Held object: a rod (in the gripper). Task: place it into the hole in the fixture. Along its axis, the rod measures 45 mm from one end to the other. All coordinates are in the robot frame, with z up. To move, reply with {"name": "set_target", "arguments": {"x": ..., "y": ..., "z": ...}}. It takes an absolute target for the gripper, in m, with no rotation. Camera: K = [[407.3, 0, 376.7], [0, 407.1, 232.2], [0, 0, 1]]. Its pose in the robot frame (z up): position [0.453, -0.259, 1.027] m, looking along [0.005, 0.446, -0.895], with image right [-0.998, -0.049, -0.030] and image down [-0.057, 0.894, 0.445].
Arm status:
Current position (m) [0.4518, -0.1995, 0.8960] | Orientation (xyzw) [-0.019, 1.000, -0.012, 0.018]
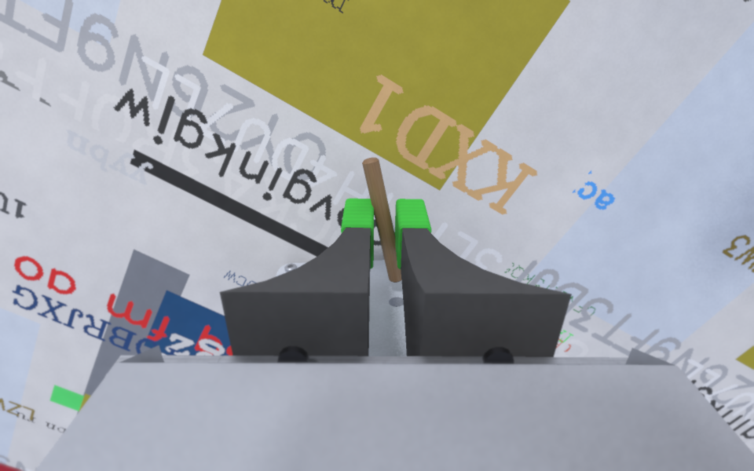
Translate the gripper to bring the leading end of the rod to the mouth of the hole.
{"name": "set_target", "arguments": {"x": 0.4514, "y": -0.1926, "z": 0.9001}}
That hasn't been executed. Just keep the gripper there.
{"name": "set_target", "arguments": {"x": 0.4518, "y": -0.1995, "z": 0.8960}}
